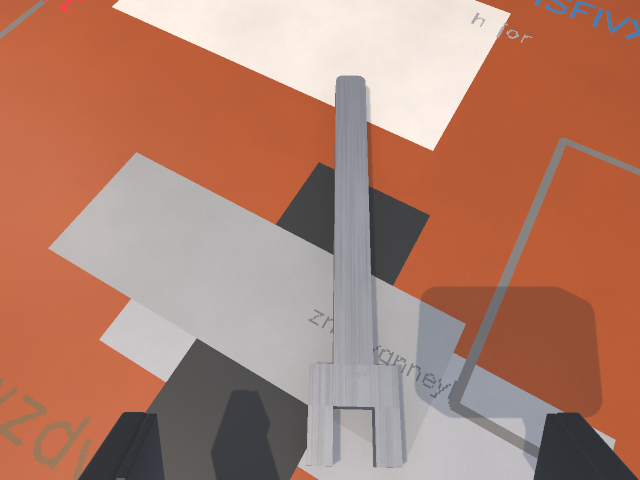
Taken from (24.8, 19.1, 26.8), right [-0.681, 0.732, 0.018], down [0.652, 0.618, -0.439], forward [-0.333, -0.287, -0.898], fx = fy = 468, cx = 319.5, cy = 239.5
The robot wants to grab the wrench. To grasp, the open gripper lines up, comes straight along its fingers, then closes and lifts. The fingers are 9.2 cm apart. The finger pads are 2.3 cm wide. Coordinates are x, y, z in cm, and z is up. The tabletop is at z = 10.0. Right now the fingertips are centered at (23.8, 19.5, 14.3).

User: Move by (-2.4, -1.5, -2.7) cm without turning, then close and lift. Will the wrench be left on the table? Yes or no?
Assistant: Yes

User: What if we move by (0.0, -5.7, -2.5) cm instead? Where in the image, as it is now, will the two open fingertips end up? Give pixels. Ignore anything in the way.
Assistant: (72, 322) and (355, 323)

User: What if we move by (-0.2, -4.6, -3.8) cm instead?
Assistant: (113, 349) and (379, 349)
